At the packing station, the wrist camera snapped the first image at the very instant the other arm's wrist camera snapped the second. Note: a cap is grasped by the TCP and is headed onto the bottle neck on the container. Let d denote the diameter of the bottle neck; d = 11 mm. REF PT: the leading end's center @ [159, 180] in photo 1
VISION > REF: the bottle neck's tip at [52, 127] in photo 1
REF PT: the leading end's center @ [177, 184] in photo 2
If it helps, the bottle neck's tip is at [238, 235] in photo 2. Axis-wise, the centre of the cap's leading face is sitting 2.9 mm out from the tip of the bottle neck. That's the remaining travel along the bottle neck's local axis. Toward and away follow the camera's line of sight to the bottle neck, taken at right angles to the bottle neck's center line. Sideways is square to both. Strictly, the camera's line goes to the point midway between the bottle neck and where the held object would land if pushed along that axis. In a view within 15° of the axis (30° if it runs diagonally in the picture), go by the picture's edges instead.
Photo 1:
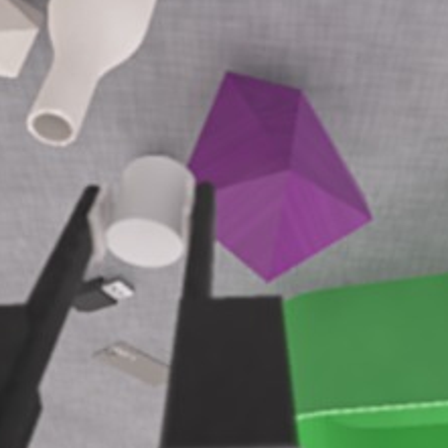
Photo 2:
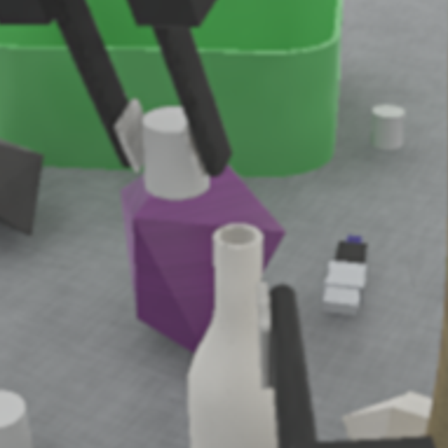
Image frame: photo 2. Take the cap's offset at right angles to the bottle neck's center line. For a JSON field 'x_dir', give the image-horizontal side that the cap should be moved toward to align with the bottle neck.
right
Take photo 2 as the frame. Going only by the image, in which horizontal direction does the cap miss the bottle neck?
Leftward
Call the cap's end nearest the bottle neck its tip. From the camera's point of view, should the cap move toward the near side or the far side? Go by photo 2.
Toward the near side.
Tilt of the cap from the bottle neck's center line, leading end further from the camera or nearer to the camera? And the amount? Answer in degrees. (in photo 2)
1 degree further
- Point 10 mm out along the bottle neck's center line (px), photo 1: [38, 160]
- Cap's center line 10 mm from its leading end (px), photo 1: [151, 213]
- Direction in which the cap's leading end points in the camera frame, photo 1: [0.08, -0.69, 0.72]
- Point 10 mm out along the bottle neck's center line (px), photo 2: [237, 197]
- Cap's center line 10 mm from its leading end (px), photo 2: [176, 149]
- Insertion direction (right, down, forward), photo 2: [-0.01, 0.88, 0.48]
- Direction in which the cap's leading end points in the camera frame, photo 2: [-0.02, 0.87, 0.49]
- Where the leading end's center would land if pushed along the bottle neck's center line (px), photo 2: [177, 194]
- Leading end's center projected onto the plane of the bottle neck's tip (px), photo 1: [161, 171]
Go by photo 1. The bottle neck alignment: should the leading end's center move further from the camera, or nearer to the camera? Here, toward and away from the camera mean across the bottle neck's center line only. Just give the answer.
Nearer
